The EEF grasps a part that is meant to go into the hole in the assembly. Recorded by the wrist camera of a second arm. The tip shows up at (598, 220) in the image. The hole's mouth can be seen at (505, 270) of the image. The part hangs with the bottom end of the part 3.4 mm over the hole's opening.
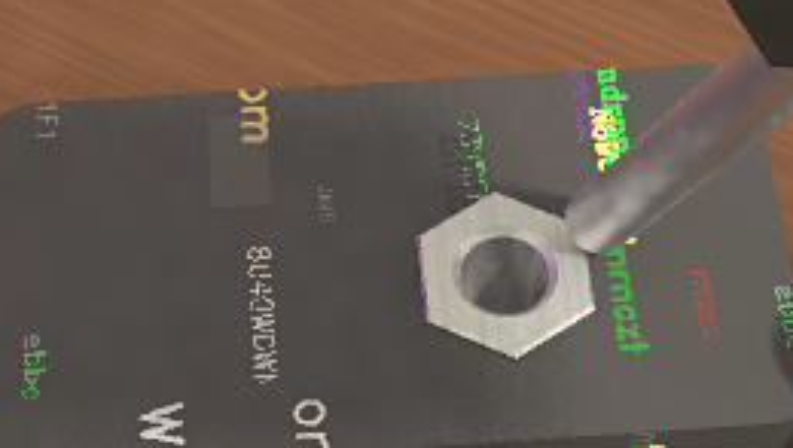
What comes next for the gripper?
Swing the part's top 14° left and 16° away from the camera, pivoting on its tip. Shift the part 10 mm left and 6 mm toward the camera. Then guide it straight in.
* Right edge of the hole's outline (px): (549, 276)
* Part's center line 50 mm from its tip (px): (752, 93)
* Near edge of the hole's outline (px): (499, 309)
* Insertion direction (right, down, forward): [-0.01, 0.63, 0.78]
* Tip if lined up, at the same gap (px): (506, 255)
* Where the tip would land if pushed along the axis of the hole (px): (596, 235)
